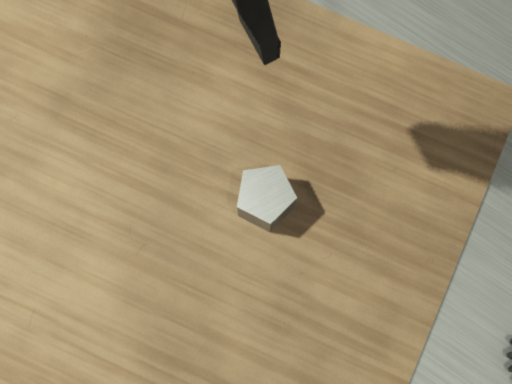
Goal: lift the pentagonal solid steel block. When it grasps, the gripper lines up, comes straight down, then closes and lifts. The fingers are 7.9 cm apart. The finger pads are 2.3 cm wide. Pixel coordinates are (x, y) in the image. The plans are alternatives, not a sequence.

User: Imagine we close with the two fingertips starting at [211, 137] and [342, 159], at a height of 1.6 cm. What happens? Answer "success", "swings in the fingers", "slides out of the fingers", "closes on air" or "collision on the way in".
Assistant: closes on air

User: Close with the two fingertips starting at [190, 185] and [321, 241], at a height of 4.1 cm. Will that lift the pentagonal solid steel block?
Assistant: No

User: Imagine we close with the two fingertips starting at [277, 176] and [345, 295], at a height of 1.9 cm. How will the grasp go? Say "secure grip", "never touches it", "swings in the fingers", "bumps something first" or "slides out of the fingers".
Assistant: bumps something first

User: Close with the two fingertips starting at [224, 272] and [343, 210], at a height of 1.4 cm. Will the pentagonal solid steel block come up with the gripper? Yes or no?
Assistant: No

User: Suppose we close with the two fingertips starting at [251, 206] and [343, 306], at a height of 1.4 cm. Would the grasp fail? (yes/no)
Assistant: yes
